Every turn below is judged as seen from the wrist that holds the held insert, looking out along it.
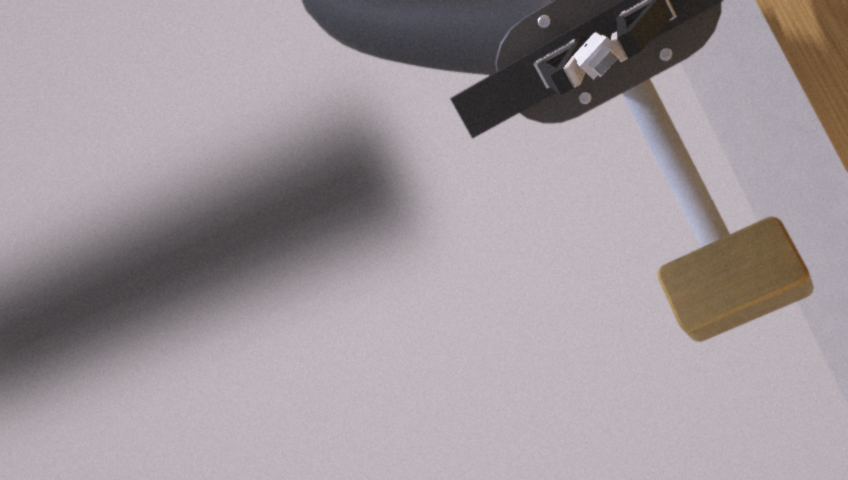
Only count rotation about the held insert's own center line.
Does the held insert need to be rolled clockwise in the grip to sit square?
No
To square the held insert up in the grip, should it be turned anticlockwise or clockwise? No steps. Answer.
Anticlockwise
